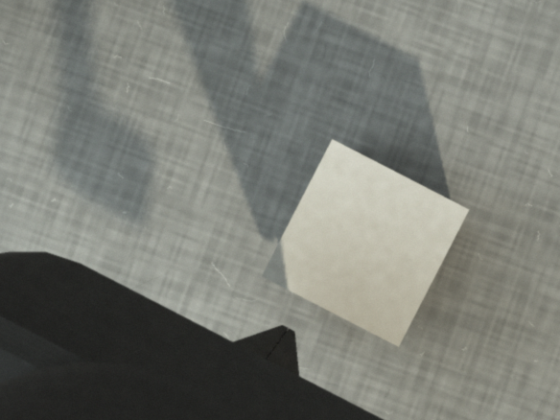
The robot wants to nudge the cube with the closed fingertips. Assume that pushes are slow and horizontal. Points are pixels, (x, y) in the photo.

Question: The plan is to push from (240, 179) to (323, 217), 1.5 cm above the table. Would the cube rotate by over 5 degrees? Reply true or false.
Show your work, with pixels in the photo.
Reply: In the photo, it goes mostly right.
The center of mass is at (366, 238).
The push's line passes through the center of mass.
Pushing right, through the center of mass, slides it with almost no turn.
Answer: false
